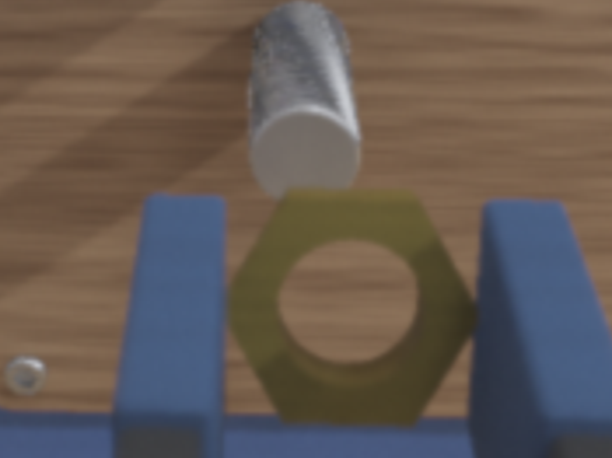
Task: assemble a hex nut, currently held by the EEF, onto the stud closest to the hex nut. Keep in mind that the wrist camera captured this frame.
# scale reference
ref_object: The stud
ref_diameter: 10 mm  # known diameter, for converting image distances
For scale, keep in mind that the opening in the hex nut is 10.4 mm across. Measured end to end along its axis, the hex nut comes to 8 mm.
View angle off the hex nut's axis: 9 degrees
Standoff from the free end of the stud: 23.7 mm
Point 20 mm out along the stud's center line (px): (310, 261)
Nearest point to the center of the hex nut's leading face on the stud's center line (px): (311, 284)
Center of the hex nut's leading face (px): (347, 294)
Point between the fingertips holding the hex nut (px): (349, 313)
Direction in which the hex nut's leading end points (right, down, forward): [0.04, -0.10, 0.99]
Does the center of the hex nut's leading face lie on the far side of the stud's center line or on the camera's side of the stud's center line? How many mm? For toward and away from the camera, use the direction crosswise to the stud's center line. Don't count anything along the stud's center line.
Far side, 1.1 mm
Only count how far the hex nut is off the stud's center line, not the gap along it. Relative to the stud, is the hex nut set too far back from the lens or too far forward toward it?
Too far back from the lens, 1.1 mm.
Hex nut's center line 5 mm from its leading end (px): (349, 305)
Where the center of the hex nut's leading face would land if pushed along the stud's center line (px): (336, 167)
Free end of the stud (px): (305, 158)
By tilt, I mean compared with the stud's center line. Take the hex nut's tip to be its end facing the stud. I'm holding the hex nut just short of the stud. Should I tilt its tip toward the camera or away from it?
Toward the camera.
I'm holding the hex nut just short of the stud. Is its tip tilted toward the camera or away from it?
Away from the camera.
